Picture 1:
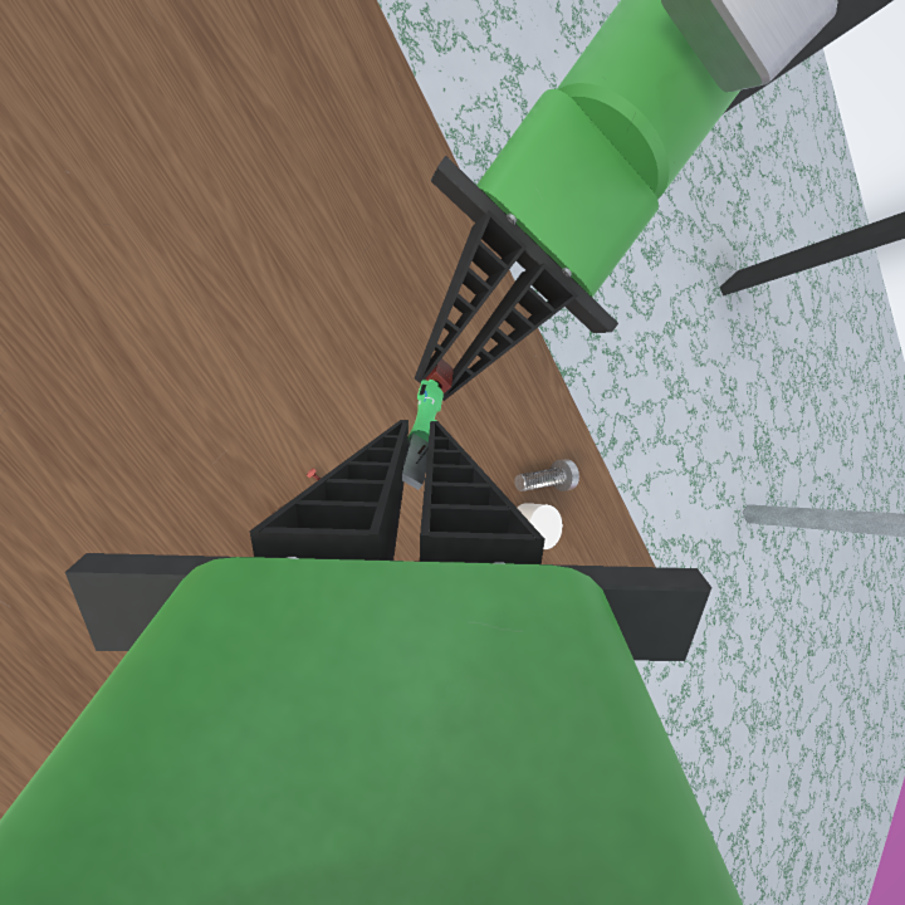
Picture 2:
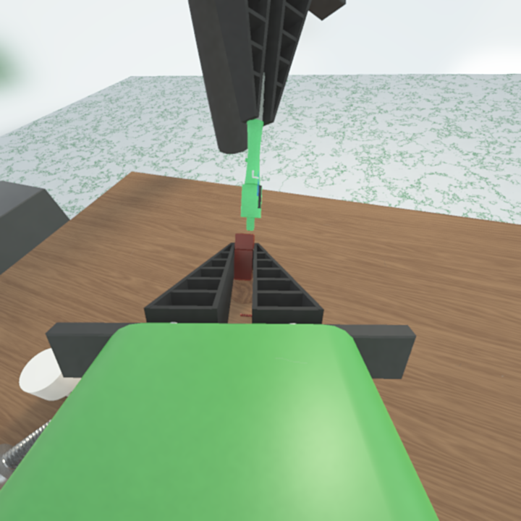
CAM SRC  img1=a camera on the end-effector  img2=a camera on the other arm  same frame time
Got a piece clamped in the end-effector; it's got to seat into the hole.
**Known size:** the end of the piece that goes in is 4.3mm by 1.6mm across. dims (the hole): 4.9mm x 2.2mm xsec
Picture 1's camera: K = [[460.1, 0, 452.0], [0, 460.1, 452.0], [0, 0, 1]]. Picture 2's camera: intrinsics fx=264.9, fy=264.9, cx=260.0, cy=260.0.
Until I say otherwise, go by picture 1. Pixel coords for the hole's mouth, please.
(438, 384)

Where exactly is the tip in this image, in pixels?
(433, 382)

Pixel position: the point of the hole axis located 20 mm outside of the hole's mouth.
(434, 402)

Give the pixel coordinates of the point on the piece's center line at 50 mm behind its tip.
(422, 432)

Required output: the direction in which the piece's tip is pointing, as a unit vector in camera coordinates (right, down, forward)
[0.05, -0.48, 0.88]

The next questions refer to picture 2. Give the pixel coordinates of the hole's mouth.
(245, 233)

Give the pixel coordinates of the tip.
(250, 230)

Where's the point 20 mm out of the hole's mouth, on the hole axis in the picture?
(247, 196)

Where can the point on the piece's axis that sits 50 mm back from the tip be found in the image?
(254, 135)

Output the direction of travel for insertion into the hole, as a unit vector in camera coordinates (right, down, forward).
[-0.05, 1.00, 0.07]

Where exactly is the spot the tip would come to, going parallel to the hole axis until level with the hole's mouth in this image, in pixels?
(249, 234)

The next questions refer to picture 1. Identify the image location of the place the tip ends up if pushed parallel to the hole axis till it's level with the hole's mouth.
(434, 380)

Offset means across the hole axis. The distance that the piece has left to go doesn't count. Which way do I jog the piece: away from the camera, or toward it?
away

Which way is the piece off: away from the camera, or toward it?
toward

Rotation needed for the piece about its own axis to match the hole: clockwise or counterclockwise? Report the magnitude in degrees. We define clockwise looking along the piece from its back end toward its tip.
Hard to tell from this view: somewhere between 36 degrees clockwise and 4 degrees clockwise. I'd look again from closer, or from another side.

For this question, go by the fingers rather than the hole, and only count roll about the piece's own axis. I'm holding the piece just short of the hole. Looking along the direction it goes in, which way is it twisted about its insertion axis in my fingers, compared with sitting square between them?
Clockwise

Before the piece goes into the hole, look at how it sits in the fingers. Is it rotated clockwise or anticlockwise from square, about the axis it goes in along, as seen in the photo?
It's rotated clockwise from square.

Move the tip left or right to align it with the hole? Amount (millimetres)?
Right, 2.0 mm

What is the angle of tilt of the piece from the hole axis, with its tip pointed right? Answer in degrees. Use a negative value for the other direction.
0

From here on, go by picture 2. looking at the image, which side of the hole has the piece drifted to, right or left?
right

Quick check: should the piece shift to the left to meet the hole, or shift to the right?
It should shift to the left.
